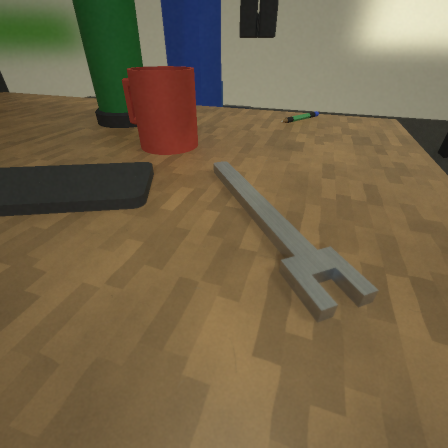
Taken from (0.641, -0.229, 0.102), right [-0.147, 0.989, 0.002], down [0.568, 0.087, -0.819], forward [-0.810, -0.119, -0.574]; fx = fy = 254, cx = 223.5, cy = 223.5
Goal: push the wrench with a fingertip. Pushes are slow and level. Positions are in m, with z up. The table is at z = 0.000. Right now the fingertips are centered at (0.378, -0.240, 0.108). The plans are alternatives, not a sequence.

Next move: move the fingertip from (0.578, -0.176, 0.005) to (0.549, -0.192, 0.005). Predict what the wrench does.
It slides along with almost no turn.

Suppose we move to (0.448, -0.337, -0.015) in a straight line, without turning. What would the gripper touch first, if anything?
The phone

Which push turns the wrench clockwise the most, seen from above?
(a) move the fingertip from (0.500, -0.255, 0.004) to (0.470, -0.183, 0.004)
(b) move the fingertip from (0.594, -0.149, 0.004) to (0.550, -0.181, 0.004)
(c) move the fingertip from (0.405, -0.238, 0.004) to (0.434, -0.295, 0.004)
(a)

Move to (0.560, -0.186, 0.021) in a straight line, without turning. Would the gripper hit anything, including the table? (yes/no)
no

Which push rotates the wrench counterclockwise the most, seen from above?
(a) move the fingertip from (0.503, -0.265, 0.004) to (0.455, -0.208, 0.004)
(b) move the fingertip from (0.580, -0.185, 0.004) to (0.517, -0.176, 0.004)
(b)

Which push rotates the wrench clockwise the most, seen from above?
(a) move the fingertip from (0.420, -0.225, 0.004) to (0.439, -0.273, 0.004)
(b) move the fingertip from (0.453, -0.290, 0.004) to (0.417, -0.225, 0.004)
(b)

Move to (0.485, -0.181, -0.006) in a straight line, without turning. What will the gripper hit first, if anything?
The table
